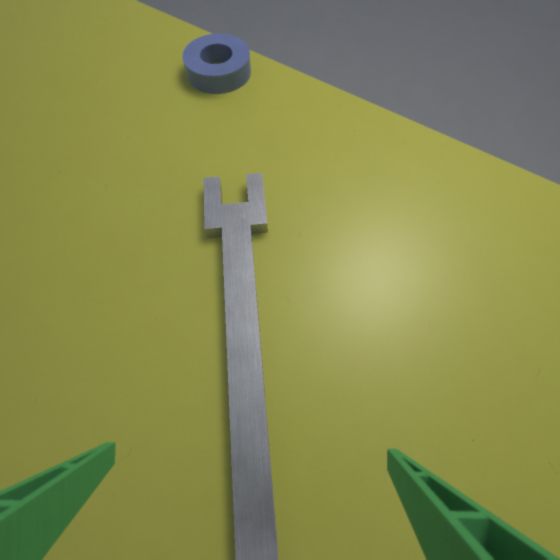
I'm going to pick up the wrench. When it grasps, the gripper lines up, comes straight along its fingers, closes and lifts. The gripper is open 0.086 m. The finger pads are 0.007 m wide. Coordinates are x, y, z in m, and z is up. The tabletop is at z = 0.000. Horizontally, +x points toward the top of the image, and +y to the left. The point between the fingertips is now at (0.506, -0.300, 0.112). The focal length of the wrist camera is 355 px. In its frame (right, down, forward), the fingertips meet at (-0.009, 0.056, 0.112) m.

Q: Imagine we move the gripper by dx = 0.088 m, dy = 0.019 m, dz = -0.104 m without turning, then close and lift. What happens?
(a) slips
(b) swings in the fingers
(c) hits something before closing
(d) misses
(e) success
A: e
